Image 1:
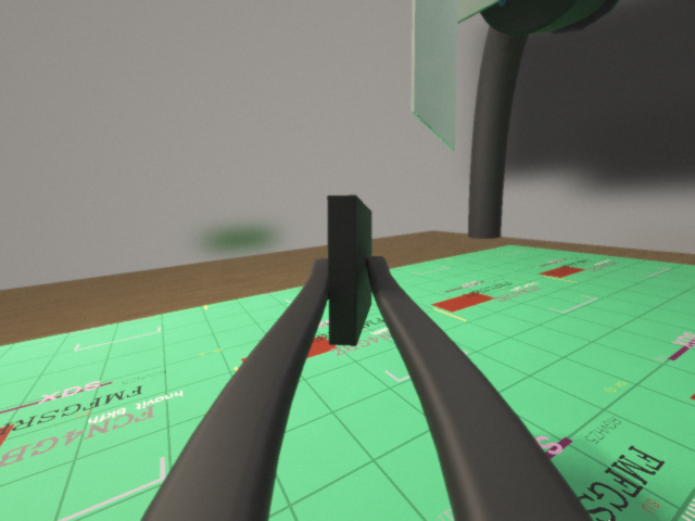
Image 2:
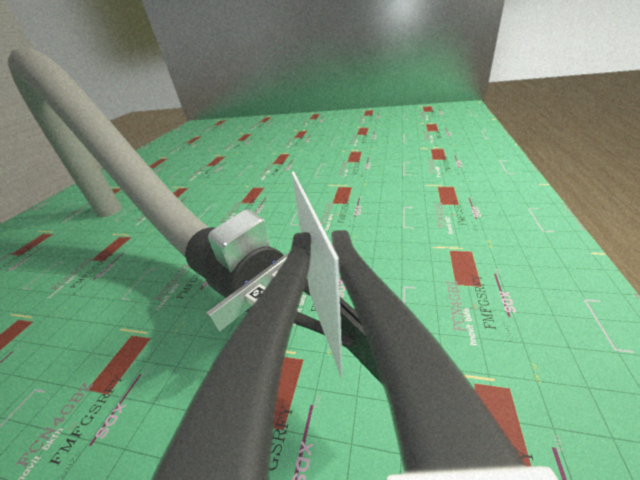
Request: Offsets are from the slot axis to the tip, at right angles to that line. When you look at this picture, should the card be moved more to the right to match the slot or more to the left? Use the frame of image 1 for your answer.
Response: left
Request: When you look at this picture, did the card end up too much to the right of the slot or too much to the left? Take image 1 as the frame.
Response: right
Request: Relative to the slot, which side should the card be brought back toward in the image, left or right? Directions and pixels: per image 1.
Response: Left
